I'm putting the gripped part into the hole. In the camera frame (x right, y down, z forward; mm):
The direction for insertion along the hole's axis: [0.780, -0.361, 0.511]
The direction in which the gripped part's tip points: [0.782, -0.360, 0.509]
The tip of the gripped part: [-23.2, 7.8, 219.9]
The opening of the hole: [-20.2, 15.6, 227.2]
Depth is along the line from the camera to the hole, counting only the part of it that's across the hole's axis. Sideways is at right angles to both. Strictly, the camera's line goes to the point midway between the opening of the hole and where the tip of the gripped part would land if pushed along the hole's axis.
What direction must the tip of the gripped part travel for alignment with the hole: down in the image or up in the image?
Down
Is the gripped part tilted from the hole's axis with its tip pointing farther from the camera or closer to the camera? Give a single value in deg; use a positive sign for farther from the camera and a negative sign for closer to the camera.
-0.1
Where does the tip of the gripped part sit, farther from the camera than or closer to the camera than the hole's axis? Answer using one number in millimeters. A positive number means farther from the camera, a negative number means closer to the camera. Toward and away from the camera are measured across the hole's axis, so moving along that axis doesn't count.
-6.7
